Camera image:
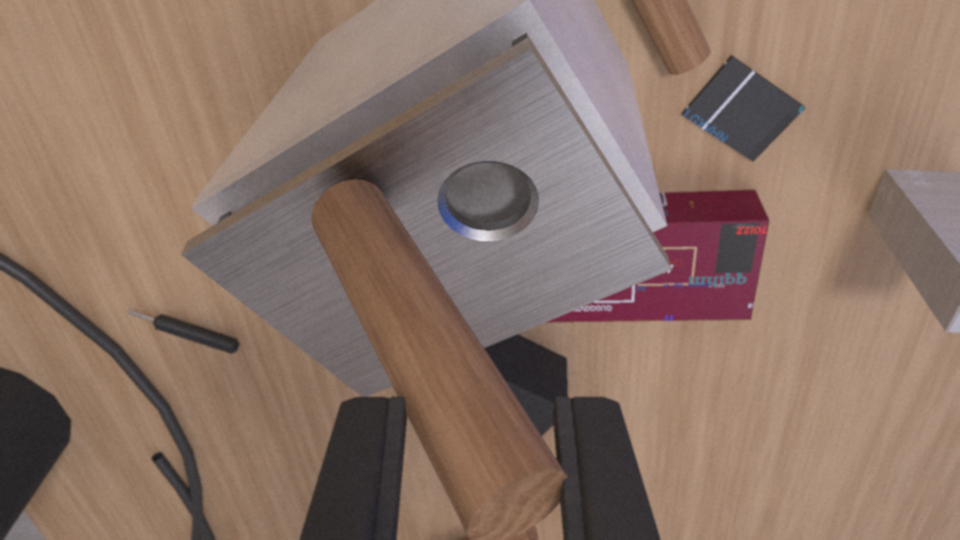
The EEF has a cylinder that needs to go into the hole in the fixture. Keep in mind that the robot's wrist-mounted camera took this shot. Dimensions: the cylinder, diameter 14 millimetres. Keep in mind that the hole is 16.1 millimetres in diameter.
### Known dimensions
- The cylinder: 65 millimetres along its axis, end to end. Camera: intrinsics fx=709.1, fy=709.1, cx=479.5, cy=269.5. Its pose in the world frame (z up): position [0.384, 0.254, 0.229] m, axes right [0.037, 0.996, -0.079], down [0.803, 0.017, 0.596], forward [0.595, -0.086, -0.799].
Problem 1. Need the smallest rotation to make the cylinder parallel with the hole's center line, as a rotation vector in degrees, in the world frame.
[26, 0, -3]
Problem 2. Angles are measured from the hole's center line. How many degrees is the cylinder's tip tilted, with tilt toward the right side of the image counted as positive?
-26°
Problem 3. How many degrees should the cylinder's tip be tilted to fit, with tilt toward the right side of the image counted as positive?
26°
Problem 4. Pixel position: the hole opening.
(488, 202)
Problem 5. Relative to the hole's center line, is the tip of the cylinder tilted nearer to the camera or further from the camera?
further
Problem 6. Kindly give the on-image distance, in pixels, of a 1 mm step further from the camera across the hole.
4.3
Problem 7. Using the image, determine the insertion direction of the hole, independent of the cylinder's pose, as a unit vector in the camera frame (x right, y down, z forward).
[0.00, -0.69, 0.72]
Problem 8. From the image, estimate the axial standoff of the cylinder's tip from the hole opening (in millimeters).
4.1 mm
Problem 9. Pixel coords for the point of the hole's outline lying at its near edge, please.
(494, 167)
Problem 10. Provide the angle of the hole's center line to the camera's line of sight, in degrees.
38°
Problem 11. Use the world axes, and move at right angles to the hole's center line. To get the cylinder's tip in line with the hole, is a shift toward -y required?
no
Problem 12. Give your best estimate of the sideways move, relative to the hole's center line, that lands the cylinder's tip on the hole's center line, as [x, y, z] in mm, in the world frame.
[1.9, 25.1, -2.1]
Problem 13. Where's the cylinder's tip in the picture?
(349, 212)
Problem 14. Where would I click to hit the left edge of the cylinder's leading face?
(311, 218)
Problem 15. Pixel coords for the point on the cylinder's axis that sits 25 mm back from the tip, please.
(399, 300)
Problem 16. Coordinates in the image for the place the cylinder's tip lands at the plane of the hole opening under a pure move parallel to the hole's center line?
(352, 198)
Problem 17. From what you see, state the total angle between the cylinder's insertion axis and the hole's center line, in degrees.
26°
